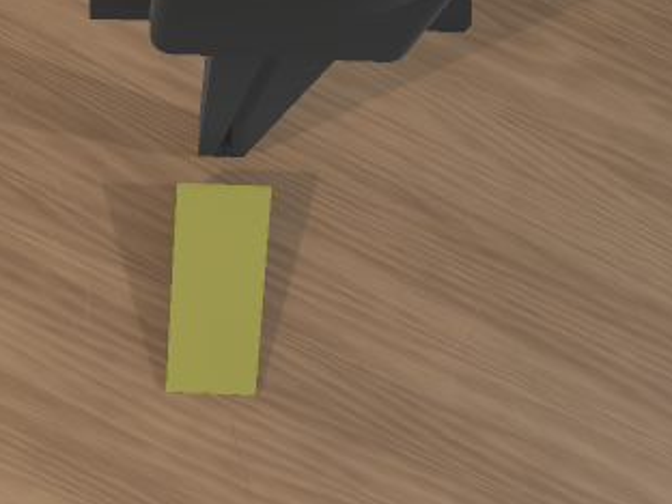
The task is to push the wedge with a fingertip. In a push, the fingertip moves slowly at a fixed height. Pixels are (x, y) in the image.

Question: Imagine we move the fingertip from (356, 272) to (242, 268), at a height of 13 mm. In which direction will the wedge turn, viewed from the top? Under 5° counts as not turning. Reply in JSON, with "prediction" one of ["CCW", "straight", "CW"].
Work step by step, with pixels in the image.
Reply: In the image, it goes mostly left.
The center of mass is at (216, 267).
The push's line passes through the center of mass.
Pushing left, through the center of mass, slides it with almost no turn.
Answer: {"prediction": "straight"}
